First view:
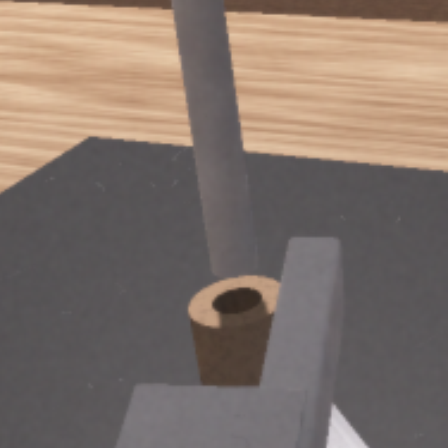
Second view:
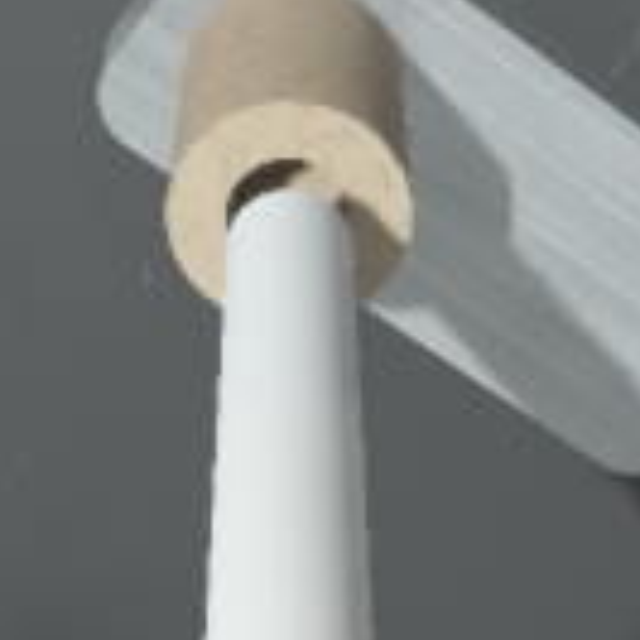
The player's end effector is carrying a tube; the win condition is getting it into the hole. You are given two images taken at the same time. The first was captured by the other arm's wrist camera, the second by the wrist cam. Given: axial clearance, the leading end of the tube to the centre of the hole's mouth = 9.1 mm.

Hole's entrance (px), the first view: [237, 300]
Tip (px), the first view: [235, 266]
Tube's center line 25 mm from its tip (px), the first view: [222, 174]
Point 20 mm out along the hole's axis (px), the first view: [225, 229]
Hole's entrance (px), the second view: [288, 216]
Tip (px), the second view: [289, 246]
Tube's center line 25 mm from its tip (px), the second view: [289, 373]
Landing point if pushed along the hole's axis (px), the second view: [290, 205]
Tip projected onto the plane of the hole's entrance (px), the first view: [240, 298]
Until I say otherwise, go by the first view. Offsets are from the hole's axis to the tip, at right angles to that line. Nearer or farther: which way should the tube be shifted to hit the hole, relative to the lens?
Nearer
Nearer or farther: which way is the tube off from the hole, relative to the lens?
Farther
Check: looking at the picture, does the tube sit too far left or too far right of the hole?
Too far right
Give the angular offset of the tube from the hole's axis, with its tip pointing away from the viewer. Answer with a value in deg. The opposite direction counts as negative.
0
